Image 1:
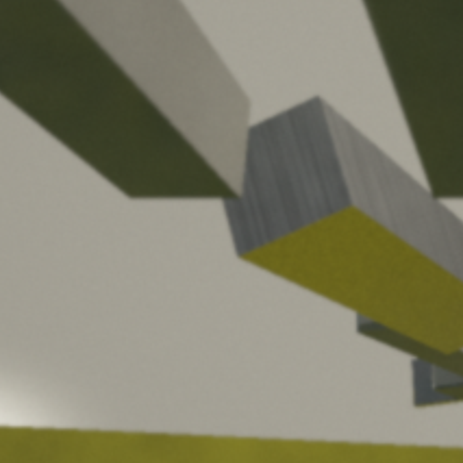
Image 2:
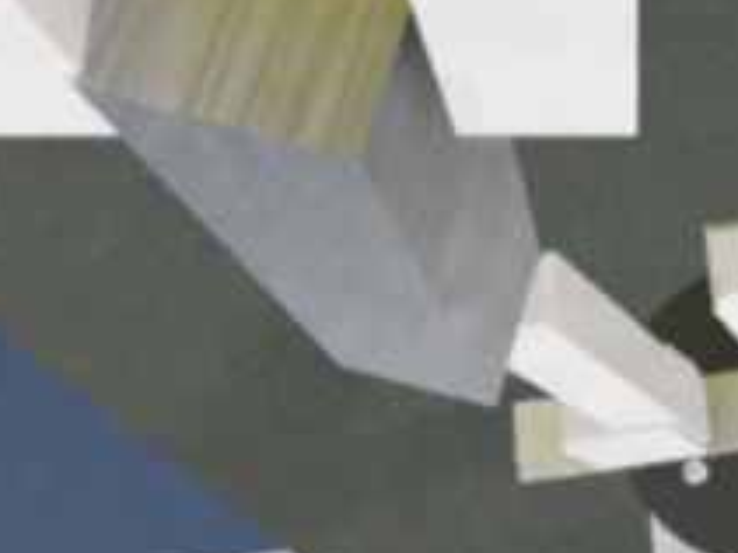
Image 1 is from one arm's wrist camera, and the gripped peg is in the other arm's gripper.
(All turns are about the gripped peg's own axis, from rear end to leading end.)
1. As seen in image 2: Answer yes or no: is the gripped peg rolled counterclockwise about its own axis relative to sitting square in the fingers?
No

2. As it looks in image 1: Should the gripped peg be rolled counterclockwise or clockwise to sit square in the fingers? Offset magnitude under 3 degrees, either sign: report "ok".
Clockwise

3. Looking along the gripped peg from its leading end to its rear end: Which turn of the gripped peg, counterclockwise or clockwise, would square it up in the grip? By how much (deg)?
15 degrees clockwise
